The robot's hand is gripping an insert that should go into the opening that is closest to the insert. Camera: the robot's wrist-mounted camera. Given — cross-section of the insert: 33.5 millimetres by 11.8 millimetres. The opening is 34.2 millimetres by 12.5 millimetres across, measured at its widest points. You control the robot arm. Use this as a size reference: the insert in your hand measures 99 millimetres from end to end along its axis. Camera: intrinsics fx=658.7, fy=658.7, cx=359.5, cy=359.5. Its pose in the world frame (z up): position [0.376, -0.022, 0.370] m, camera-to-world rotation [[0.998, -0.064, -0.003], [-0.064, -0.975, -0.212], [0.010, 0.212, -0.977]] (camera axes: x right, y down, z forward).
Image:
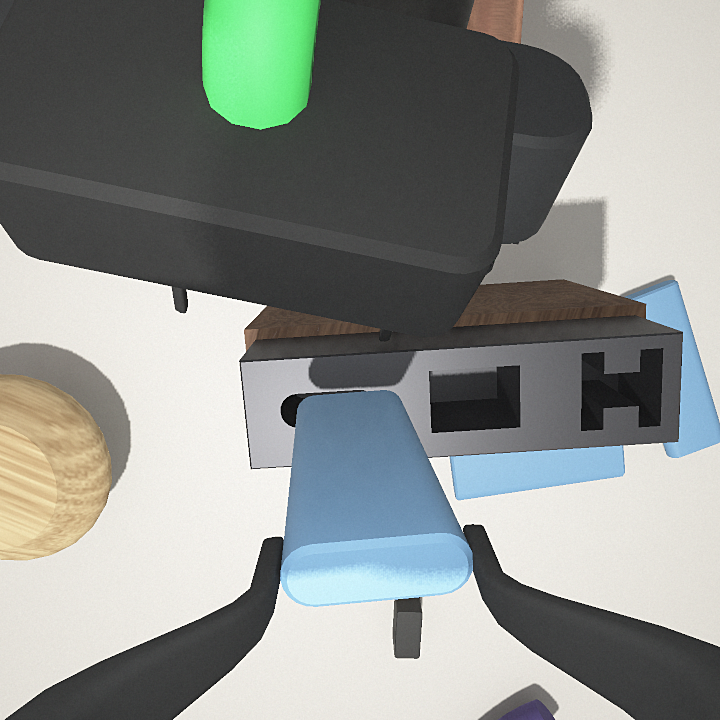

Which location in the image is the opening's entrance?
(328, 408)
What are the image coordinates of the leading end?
(349, 409)
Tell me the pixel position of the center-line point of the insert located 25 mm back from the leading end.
(354, 434)
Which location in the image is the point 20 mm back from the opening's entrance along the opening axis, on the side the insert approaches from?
(326, 426)
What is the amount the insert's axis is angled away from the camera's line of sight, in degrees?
17
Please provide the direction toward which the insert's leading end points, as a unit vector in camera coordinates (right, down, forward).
[-0.06, -0.21, 0.98]
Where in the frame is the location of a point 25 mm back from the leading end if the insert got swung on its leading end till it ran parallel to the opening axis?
(349, 435)
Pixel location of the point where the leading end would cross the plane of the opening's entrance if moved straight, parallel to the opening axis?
(350, 391)
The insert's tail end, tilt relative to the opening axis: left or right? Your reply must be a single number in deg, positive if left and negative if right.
-3
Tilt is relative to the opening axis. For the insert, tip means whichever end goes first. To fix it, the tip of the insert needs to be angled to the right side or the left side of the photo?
It needs to be angled to the right side.
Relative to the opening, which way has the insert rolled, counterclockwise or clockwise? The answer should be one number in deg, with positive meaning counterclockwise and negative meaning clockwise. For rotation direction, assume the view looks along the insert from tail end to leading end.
0
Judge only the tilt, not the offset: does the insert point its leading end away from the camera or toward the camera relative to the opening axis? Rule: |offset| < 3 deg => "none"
none
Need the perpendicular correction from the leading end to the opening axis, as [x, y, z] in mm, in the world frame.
[-7.9, -5.7, 0.0]
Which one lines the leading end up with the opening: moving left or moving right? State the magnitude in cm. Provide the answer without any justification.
0.70 cm left
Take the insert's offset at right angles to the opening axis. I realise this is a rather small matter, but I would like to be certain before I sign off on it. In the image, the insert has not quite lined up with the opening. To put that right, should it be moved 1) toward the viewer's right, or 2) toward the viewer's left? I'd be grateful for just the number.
2
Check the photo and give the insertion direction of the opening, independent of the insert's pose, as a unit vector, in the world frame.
[0.00, 0.00, -1.00]
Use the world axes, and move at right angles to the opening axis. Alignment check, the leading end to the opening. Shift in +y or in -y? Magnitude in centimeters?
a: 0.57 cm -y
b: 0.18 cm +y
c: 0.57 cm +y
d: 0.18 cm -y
a
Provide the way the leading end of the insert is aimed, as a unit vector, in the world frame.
[-0.05, 0.00, -1.00]
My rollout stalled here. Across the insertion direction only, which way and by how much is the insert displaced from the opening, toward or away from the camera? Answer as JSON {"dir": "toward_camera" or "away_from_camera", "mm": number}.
{"dir": "toward_camera", "mm": 6.7}
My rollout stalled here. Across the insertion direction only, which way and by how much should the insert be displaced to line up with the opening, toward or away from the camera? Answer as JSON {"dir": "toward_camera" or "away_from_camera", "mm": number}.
{"dir": "away_from_camera", "mm": 6.7}
